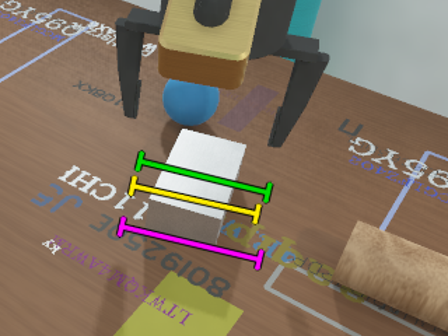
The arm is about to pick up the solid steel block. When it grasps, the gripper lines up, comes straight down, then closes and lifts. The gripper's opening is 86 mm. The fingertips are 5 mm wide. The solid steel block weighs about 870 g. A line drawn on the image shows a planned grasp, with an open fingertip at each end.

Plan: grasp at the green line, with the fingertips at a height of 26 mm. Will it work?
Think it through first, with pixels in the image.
Open fingertips: (139, 161) and (267, 192)
Way in: clear.
The fingers overlap it by 4 mm from their tips.
Width at the pads: 46 mm
Once gripped, the pads press on it head-on.
Weight: about 870 g
Center of mass: (196, 187), 1 mm horizontally from the middle of where it's gripped
The pads can hold that.
Answer: Yes.
